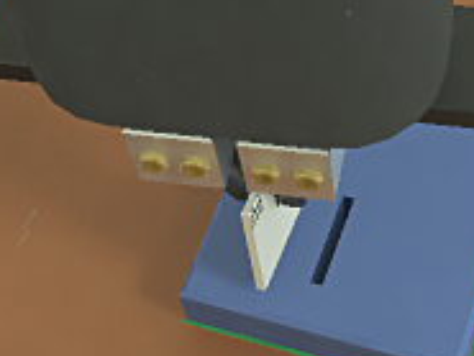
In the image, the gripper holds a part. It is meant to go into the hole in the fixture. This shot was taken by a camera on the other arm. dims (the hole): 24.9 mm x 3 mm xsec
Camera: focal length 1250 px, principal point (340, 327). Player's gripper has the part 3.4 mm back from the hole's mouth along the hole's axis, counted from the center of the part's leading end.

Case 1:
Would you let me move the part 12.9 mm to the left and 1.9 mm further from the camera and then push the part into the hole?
No. That move goes the wrong way. Tilt the part's back end 2° nearer to the camera, pivoting on its leading end. Shift the part 12.9 mm to the right and 1.9 mm further from the camera. Then guide it straight in.
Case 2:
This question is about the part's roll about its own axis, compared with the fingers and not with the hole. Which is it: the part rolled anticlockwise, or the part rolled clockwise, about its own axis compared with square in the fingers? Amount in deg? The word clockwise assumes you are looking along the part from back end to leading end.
Clockwise, 10°
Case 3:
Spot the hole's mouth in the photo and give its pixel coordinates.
(332, 239)
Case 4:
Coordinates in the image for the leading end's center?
(279, 248)
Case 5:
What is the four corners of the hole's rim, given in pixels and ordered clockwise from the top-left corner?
(342, 195), (354, 198), (322, 285), (310, 282)
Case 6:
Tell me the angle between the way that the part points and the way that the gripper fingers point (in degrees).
3°
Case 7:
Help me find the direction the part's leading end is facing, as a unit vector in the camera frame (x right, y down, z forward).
[0.05, 0.47, 0.88]
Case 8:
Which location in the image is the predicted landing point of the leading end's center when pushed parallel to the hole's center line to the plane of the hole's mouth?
(280, 255)
